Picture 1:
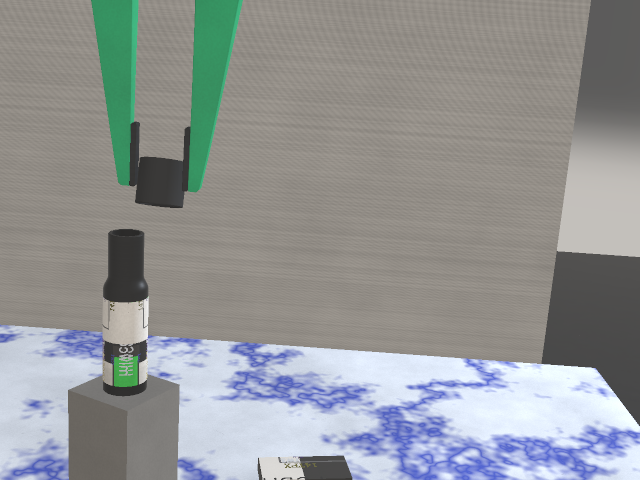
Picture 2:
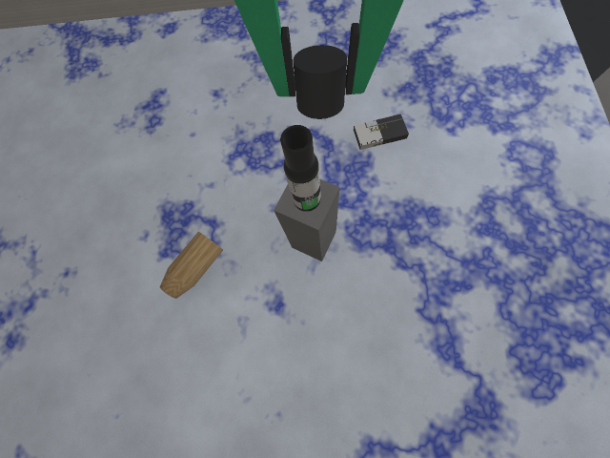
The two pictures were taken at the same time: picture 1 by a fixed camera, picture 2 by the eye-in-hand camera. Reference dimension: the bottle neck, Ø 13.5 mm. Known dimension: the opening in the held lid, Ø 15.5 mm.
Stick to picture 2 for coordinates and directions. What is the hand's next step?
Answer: Tilt the held lid's tail end 2.4° left and 15.6° to the near side, pivoting on its leading end. Move the held lid 11.1 mm left and 6.9 mm to the near side. Then slide it straight on.
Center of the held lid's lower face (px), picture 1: (159,205)
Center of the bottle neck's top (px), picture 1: (126,232)
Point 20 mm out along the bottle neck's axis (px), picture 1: (126,181)
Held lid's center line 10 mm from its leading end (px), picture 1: (161,179)
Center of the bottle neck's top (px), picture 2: (296,138)
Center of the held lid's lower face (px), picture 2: (320,104)
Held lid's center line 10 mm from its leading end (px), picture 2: (320,79)
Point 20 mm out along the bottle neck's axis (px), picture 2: (290,104)
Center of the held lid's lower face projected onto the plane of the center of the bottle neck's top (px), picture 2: (321,121)
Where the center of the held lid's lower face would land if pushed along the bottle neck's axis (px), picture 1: (158,230)
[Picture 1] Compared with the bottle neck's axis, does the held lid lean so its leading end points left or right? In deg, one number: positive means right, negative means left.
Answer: -5.2
